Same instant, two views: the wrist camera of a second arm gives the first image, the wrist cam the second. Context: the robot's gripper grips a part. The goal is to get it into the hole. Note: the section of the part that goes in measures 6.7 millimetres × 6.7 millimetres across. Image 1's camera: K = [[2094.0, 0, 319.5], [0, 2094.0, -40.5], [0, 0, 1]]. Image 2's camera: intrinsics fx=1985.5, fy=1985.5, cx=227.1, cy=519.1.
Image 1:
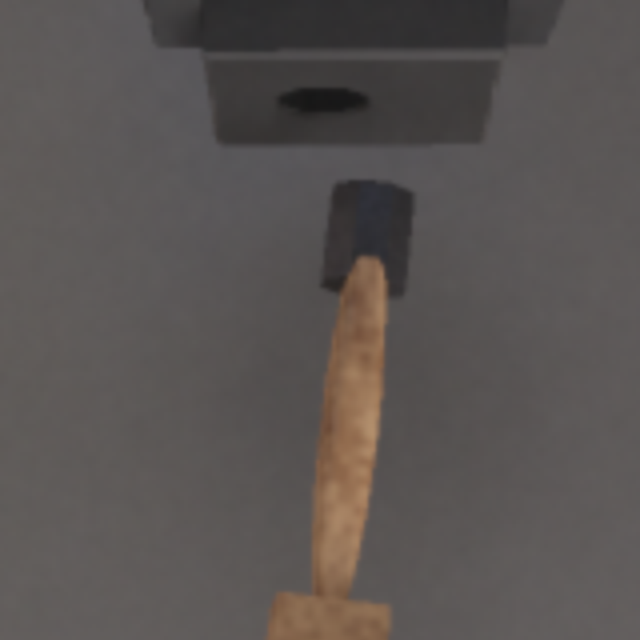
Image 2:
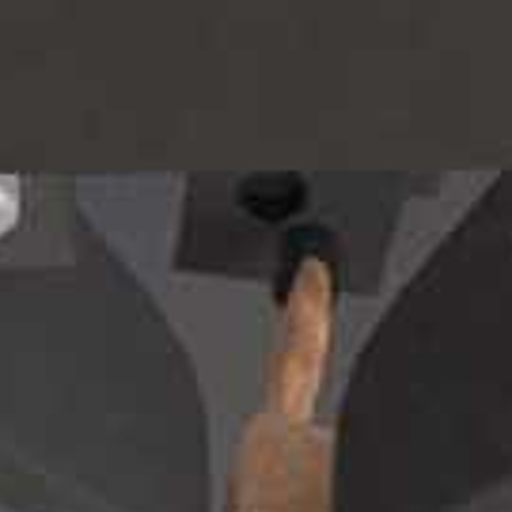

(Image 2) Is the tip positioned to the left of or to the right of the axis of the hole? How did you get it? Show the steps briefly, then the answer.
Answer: Tip at x=311, y=247, hole at x=272, y=197
Gap along the axis ≈ 7.8 mm
Pushed straight in, it lands at x=309, y=202
Its miss has a component of 36.3 px right
Scale that way ≈ 9.06 px/mm
Offset = 36.3 / 9.06 = 4.0 mm
Final answer: right
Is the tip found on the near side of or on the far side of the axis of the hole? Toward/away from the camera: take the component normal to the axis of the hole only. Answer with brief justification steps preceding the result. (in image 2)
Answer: Image 2: tip at x=311, y=247, hole at x=272, y=197
Image 1: tip at x=373, y=192, hole at x=322, y=102
Let g be the gap along the axis, d the offset away from image 2's camera, and s the offset to the right in image 2
s ≈ 4.0 mm
In image 2 it looks 5.4 mm out along the axis: 0.6 g + 0.8 d - 0.01 s = 5.4
In image 1 it looks 7.4 mm out along the axis: 0.95 g + 0.31 d - 0.07 s = 7.4
Solving: g = 7.8 mm, d = 1.0 mm
Final answer: far side
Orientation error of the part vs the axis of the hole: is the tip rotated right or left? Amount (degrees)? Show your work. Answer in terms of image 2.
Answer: Tip at x=311, y=247
30 mm back along its center line: x=287, y=433
If it were straight, that would be at x=321, y=441
The difference has a component of 33.8 px left
At about 10.29 px/mm, that's 33.8 / 10.29 = 3.3 mm
Its back end leans asin(3.3 / 30) = 6° that way, so its tip points right
Final answer: 6° right
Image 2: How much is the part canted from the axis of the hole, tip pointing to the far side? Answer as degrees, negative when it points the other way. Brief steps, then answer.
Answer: If it were straight, the part would be seen about 39° from end-on
It's seen about 37° from end-on
Its back end leans 39 - 37 = 2° to the near side, so its tip points to the far side
Final answer: +2
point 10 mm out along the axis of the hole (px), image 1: x=323, y=218
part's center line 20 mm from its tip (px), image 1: x=347, y=435
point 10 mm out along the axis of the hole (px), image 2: x=274, y=254
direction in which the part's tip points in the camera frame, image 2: [0.11, -0.70, 0.71]
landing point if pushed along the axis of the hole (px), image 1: x=371, y=102
